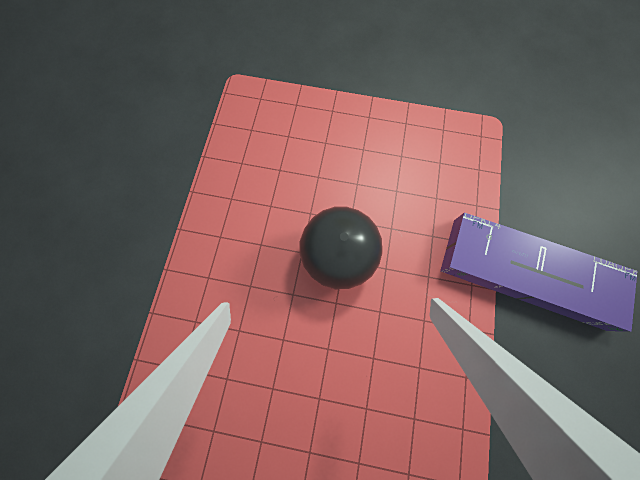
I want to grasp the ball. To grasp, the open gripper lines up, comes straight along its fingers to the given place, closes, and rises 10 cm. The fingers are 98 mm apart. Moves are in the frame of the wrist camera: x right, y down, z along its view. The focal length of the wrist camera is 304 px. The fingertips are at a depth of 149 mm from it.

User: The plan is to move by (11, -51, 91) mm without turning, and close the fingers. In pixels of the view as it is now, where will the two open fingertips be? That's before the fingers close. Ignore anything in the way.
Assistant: (277, 219) and (401, 217)

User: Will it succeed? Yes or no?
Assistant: No
